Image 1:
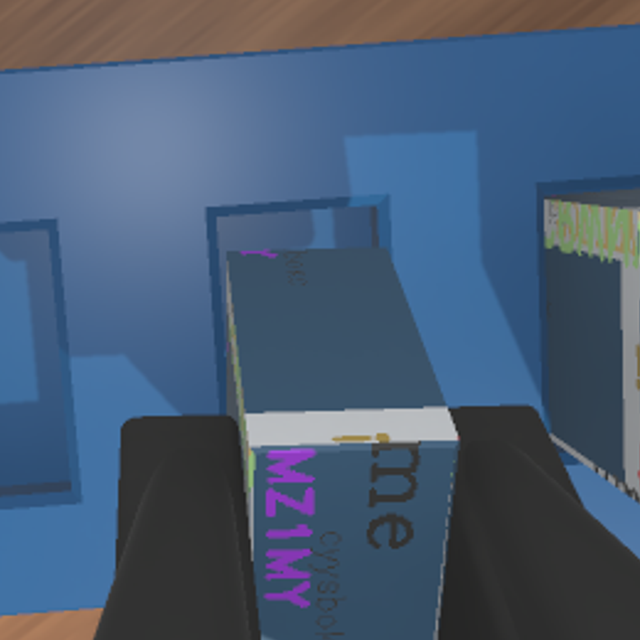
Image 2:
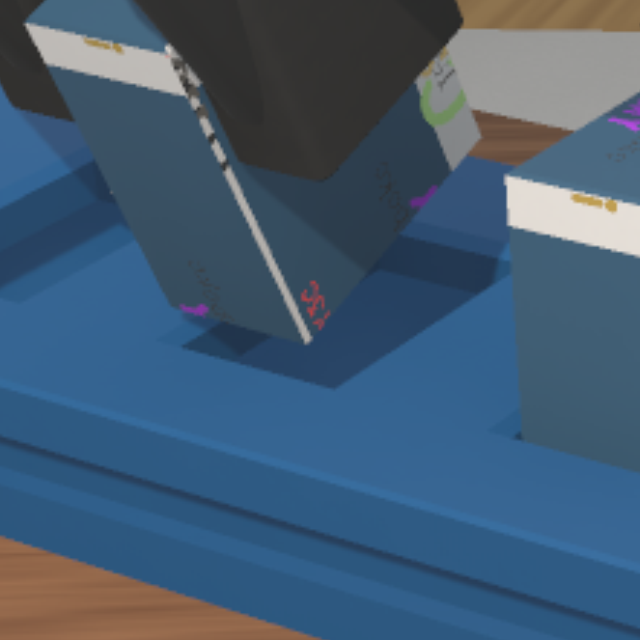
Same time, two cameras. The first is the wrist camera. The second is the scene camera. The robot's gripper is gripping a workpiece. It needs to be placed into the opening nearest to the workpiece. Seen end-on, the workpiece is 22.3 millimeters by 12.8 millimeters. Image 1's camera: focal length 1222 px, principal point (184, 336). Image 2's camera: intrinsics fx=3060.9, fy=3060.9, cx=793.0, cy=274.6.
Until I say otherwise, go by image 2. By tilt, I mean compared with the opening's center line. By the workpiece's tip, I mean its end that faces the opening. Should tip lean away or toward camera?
toward
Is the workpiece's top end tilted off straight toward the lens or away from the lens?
Toward the lens, 15.6 degrees.
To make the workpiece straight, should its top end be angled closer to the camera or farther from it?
It should be angled farther from the camera.
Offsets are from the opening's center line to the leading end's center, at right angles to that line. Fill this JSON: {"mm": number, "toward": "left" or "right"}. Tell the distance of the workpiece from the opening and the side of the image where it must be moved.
{"mm": 1, "toward": "right"}
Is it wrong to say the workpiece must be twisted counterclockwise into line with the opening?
No
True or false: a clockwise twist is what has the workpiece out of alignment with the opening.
True
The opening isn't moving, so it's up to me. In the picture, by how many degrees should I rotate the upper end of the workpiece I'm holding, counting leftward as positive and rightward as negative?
-14.9°
